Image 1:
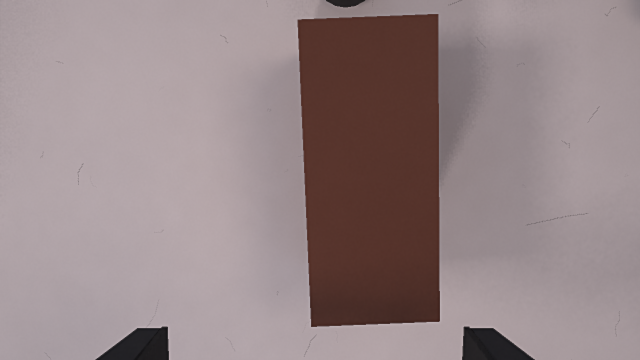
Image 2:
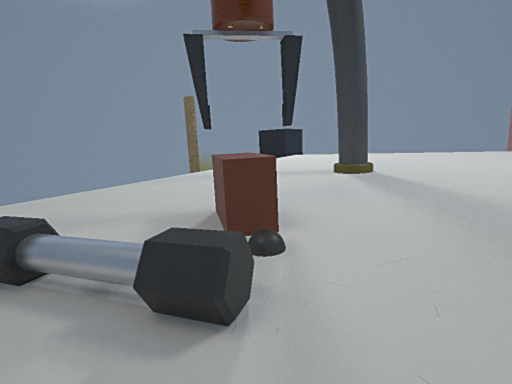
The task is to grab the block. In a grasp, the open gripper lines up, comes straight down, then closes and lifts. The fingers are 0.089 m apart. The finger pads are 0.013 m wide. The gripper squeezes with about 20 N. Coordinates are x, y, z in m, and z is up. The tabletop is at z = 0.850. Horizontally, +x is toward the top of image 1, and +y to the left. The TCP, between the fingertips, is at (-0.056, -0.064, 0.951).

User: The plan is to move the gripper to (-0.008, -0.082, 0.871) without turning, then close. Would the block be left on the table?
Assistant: No

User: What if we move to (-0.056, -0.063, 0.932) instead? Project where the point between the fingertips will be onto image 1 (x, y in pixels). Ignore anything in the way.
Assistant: (311, 319)

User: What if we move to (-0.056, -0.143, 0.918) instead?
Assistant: (524, 301)

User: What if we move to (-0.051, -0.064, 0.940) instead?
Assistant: (316, 316)

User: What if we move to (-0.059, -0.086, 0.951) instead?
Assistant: (386, 356)

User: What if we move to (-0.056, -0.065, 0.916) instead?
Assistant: (318, 300)

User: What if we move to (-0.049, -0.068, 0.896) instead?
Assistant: (324, 266)

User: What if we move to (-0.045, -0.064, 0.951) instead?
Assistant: (315, 311)

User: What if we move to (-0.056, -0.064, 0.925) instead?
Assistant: (316, 310)
